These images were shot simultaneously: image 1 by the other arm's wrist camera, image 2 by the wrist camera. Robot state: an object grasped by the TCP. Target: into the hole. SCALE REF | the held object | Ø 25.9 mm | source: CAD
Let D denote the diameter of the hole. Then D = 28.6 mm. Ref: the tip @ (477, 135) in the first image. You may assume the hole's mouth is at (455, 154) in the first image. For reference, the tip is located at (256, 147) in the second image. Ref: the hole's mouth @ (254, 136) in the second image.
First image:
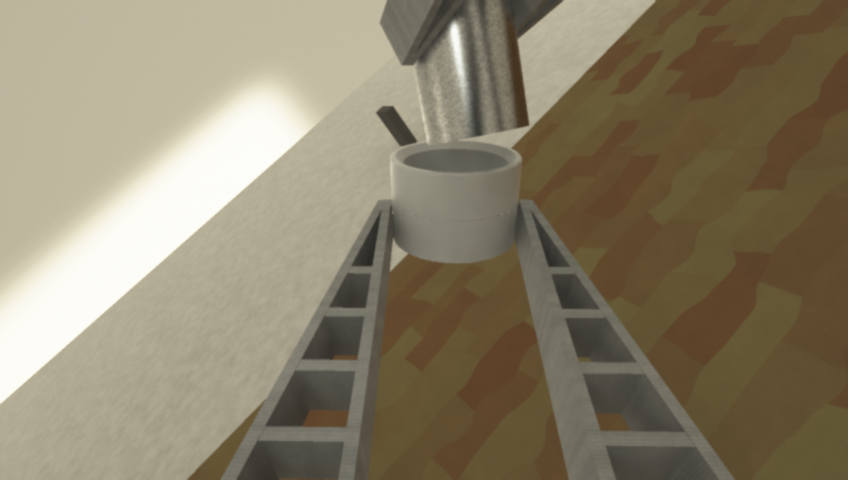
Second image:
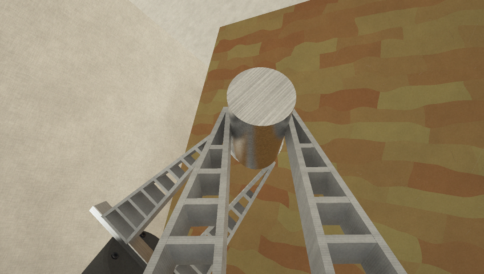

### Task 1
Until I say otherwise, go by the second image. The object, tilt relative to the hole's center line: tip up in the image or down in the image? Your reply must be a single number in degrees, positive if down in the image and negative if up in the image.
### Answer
+16.6

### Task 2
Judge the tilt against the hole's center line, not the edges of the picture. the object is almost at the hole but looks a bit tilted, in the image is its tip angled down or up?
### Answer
its tip is angled down.

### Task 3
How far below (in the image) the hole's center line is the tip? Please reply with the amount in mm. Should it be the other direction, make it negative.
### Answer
+7.1

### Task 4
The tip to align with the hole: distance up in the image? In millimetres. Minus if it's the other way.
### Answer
+7.1

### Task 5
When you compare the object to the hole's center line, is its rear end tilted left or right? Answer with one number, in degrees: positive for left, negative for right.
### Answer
-0.6

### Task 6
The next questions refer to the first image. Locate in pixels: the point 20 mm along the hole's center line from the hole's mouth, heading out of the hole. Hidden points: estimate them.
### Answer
(457, 76)

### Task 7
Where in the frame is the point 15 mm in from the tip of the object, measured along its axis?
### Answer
(467, 74)

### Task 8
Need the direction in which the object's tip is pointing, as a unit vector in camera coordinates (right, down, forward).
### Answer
[0.19, 0.96, 0.21]

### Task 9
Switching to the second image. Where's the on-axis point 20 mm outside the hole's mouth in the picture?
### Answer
(255, 131)

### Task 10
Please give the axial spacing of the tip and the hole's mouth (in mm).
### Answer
6.1 mm

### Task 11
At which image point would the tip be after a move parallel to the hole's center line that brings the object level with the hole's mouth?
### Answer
(255, 148)

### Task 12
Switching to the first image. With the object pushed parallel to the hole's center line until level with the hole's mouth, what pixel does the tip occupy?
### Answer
(476, 159)

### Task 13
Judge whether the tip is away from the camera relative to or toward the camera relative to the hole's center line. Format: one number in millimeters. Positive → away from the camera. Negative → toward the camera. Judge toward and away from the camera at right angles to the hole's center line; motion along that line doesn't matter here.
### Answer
-4.3

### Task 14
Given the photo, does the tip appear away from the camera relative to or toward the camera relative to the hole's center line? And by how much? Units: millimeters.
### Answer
toward, 4.3 mm
